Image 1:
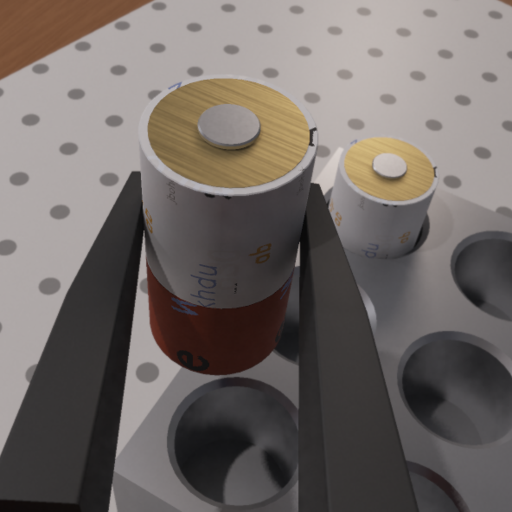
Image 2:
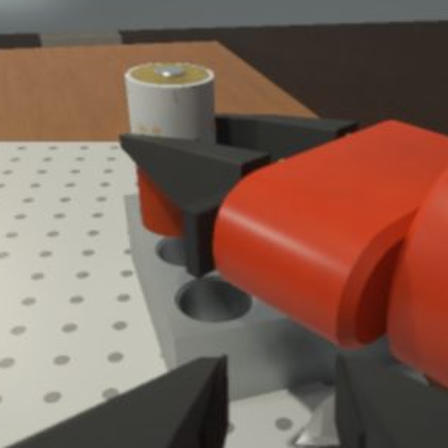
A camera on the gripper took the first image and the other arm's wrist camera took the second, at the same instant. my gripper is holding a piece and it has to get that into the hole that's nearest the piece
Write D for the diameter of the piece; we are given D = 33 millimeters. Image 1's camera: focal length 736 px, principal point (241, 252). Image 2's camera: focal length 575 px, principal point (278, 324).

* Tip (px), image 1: (216, 317)
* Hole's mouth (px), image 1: (238, 439)
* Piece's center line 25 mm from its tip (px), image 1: (220, 253)
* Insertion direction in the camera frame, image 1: [-0.06, 0.63, 0.77]
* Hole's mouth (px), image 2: (216, 297)
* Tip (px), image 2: (179, 219)
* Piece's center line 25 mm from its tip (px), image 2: (176, 165)
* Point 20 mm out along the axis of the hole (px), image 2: (215, 261)
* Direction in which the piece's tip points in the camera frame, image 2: [-0.04, 0.79, 0.61]
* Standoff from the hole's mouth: 39.1 mm
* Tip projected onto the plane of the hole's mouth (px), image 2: (184, 292)
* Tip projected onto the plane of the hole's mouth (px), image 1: (211, 394)
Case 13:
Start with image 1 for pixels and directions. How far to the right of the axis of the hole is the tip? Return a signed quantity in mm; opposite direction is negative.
-8.6
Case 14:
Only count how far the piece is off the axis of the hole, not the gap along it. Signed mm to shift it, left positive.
-8.6 mm
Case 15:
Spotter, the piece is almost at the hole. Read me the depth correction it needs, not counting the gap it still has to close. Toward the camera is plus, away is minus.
+13.1 mm
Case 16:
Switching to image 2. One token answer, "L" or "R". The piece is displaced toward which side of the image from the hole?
L
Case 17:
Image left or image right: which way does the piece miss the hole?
Image left
